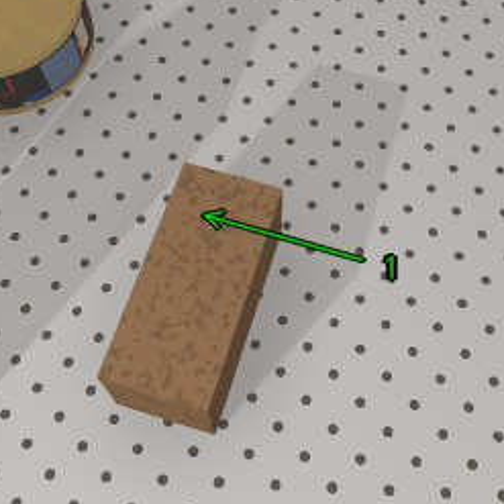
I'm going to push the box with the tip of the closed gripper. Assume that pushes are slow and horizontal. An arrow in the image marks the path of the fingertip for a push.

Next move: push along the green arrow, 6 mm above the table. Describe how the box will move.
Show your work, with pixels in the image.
The push goes from [362, 260] to [205, 215].
In the image, it goes mostly left.
The center of mass is at [199, 296]. Projected to the push's height, it's at [202, 309].
The push's line passes above the center of mass.
Pushing left, above the center of mass, turns it counterclockwise.
Answer: It slides, and turns counterclockwise by about 45° (seen from above).
